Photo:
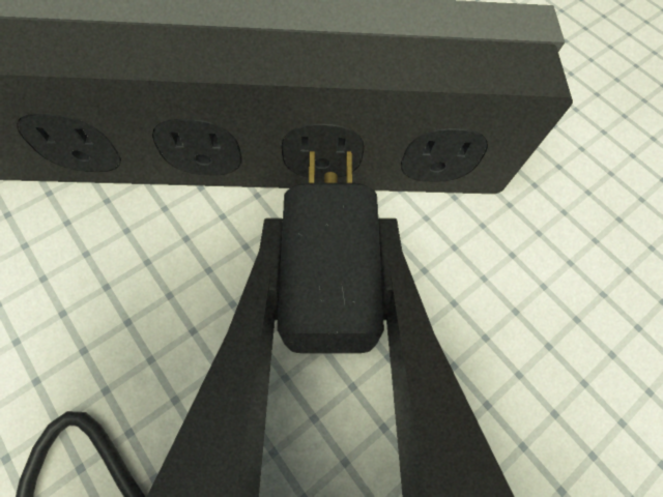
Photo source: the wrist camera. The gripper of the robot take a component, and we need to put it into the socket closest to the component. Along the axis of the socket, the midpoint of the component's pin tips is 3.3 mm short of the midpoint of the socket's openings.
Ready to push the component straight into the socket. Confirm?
No. Roll the component 3° clockwise, as seen from its rear end. Move the component 2.9 mm left and 2.1 mm closer to the camera. Then push it straight in.
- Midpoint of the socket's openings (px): (322, 154)
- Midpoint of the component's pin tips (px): (330, 165)
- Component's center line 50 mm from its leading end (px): (330, 298)
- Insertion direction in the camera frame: [0.00, -0.92, 0.40]
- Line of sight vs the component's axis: 54°
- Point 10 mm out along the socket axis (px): (322, 177)
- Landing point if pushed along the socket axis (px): (330, 157)
